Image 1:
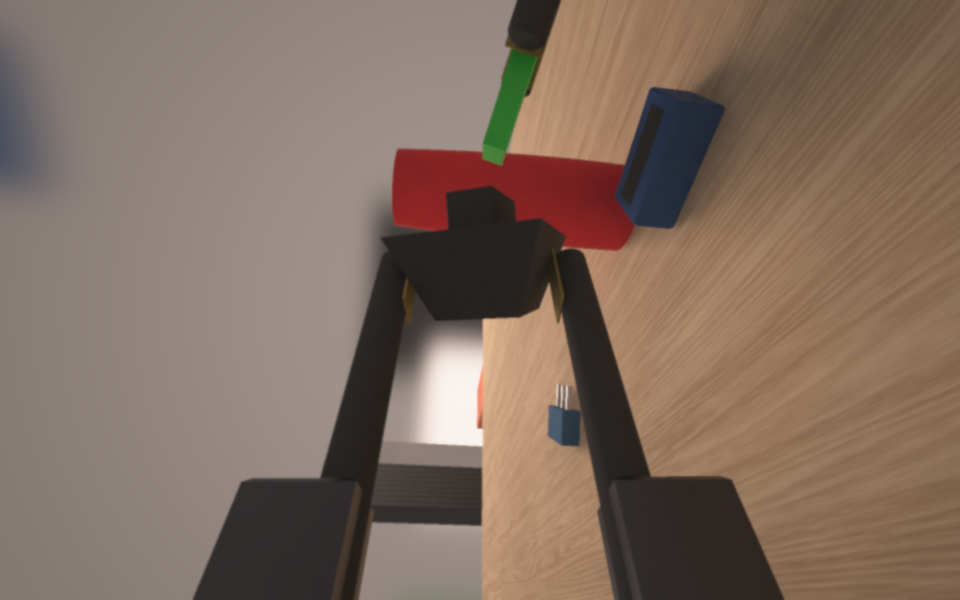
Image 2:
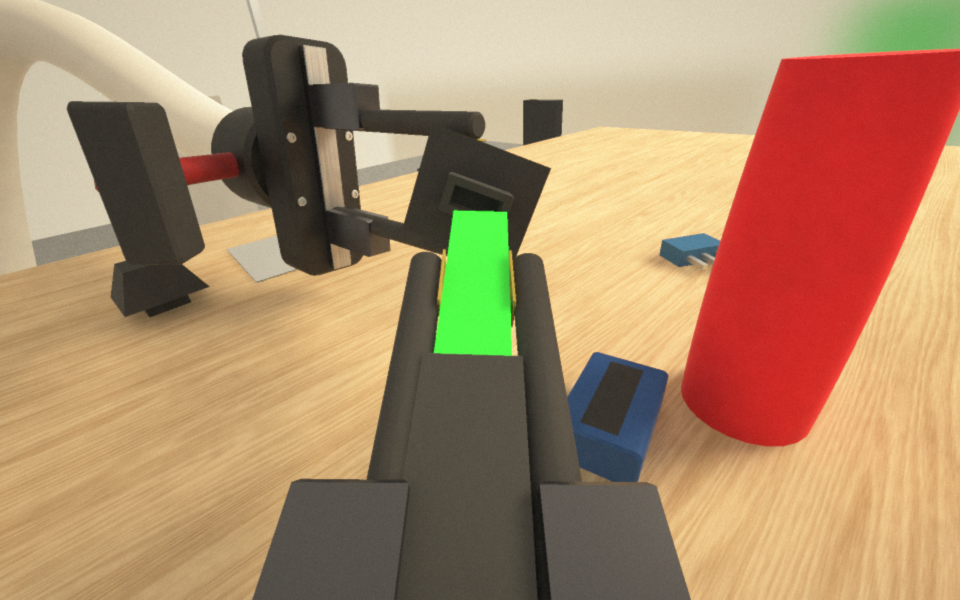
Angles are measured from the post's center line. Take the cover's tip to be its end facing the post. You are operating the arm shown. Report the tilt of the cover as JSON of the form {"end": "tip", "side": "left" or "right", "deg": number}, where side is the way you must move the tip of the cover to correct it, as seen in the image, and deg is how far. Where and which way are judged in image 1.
{"end": "tip", "side": "right", "deg": 22}
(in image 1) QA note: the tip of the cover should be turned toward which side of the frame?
Right
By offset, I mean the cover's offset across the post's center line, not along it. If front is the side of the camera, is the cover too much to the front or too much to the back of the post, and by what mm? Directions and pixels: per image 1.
Too much to the front, 2 mm.
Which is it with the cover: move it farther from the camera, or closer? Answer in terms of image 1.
Move it farther from the camera, 2 mm.
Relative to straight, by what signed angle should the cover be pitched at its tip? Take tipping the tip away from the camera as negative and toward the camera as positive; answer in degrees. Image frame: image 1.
+5°
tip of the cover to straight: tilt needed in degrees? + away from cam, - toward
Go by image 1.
-5°
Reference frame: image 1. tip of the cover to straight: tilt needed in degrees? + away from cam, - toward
-5°
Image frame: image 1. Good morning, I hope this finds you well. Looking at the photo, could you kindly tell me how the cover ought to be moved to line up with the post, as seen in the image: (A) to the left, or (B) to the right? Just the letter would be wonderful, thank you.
A
